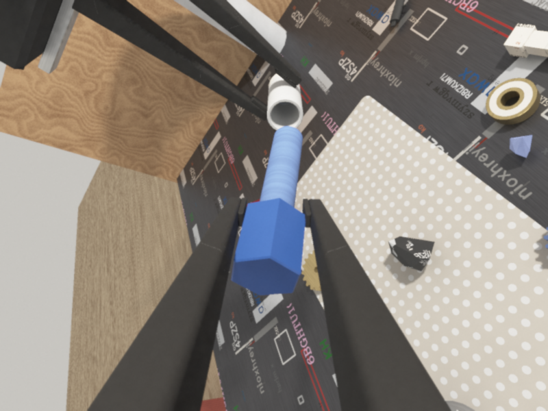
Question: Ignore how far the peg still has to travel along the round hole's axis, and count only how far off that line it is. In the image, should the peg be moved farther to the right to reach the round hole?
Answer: No
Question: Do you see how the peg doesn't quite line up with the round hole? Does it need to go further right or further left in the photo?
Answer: It needs to go further left.
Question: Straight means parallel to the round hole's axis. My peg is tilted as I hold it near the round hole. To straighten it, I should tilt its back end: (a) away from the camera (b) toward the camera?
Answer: b
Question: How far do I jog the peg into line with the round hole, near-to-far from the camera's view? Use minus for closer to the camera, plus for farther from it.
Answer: +1 mm
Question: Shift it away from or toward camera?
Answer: Away
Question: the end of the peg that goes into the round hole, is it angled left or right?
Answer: right
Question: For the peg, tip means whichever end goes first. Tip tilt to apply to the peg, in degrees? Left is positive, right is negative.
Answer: +7.0°
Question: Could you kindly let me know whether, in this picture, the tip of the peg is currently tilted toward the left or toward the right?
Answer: The tip is tilted toward the right.
